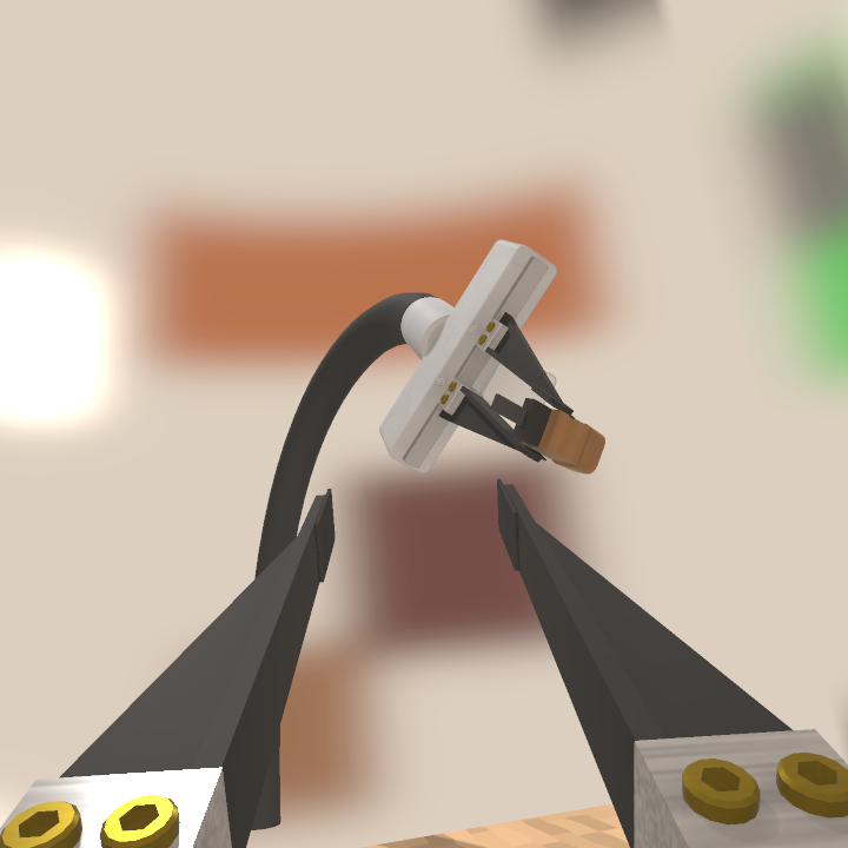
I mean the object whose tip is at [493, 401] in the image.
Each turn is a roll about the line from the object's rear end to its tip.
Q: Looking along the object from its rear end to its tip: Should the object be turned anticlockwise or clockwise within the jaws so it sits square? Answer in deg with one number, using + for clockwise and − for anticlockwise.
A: -20
